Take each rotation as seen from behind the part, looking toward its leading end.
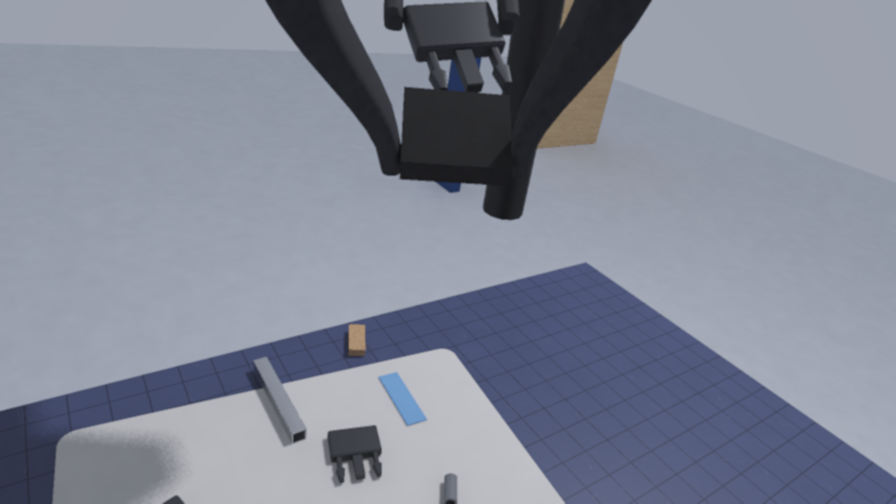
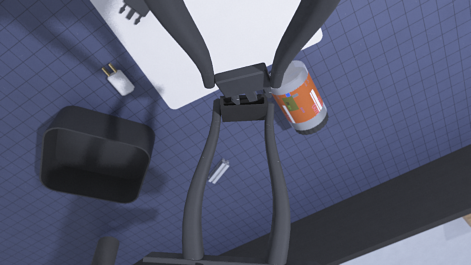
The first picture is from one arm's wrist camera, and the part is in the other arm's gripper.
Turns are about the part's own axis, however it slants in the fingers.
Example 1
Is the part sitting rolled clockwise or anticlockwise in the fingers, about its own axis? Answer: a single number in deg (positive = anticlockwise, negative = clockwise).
6
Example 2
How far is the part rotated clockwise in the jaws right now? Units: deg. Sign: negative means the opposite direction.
-6
